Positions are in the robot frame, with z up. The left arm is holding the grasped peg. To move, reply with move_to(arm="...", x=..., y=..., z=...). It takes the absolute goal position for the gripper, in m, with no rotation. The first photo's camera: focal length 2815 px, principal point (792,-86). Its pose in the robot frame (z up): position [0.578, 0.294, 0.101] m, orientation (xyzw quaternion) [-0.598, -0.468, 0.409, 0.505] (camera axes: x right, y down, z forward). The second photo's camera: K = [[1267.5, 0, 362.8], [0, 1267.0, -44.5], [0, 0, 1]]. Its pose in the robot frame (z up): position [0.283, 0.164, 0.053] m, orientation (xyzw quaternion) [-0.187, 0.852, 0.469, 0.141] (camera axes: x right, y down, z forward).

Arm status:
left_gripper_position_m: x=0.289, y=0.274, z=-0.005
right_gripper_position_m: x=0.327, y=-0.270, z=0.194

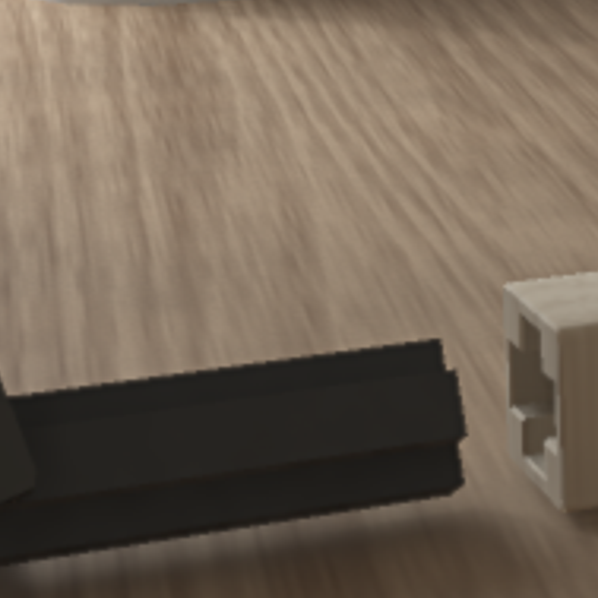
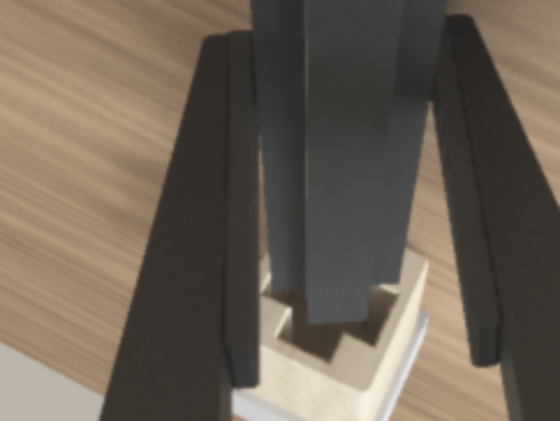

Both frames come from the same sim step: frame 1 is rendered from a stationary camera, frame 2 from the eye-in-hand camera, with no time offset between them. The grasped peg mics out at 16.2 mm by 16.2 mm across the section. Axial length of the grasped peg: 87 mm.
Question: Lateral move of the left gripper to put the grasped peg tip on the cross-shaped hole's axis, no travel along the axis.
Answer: move_to(arm="left", x=0.289, y=0.274, z=-0.004)
